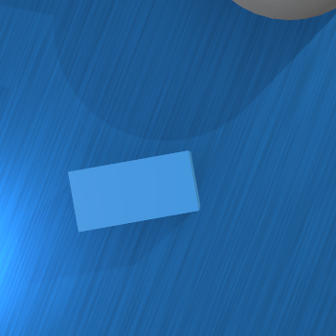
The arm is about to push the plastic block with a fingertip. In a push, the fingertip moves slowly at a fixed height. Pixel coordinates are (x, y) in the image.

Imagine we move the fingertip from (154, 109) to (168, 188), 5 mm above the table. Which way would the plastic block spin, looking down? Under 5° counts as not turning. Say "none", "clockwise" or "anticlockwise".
clockwise
